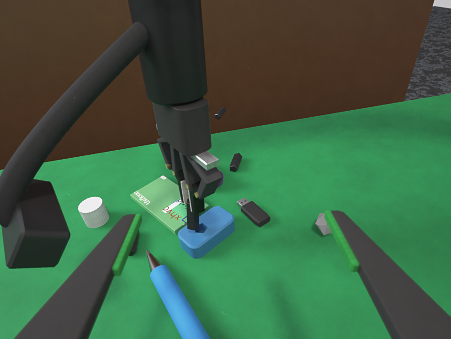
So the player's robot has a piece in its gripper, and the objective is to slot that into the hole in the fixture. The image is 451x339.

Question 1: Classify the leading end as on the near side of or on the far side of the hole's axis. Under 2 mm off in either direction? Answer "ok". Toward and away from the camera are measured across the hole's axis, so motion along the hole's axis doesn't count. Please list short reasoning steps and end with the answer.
Leading end at [192, 227], hole at [200, 228]
Gap along the axis ≈ 8.0 mm
Pushed straight in, it lands at [194, 232]
Its miss has a component of 2.4 px to the near side
Scale that way ≈ 0.71 px/mm
Offset = 2.4 / 0.71 = 3.4 mm
=> near side
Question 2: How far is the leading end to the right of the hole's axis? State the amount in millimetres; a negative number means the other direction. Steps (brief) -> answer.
Leading end at [192, 227], hole at [200, 228]
Gap along the axis ≈ 8.0 mm
Pushed straight in, it lands at [194, 232]
Its miss has a component of 7.4 px left
Scale that way ≈ 0.96 px/mm
Offset = 7.4 / 0.96 = 7.7 mm
=> -7.7
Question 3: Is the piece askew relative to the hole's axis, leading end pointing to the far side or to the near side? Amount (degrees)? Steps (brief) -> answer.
If it were straight, the piece would be seen about 44° from end-on
It's seen about 49° from end-on
Its tail end leans 49 - 44 = 5° to the far side, so its leading end points to the near side
=> 5 deg to the near side
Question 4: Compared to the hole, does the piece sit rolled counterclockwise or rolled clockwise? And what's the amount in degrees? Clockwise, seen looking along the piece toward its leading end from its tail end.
8 deg clockwise
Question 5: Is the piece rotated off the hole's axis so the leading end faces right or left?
left
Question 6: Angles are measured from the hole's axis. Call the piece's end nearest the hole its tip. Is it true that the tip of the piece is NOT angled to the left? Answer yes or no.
no
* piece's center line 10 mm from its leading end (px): [192, 219]
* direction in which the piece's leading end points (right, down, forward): [-0.04, 0.86, 0.50]
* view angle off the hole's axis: 43 deg
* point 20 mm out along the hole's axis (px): [198, 214]
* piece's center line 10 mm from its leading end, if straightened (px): [191, 220]
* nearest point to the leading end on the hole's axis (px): [199, 223]
